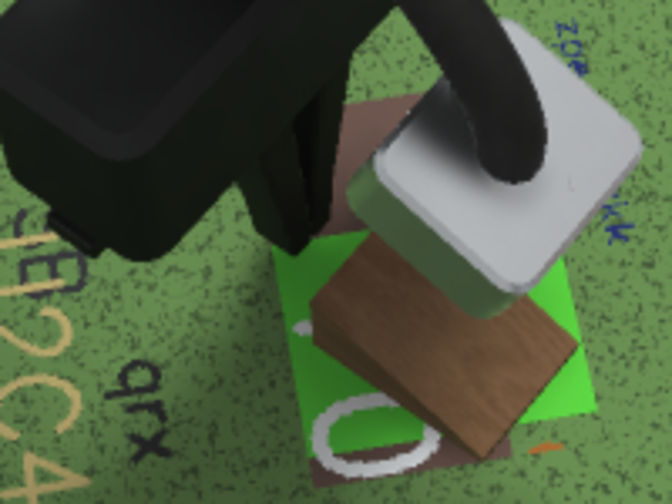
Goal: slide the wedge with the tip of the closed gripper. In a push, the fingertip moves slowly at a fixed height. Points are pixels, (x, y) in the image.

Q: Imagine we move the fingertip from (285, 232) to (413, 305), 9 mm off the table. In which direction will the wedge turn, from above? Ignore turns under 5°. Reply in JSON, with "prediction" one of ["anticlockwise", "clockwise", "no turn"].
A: {"prediction": "no turn"}
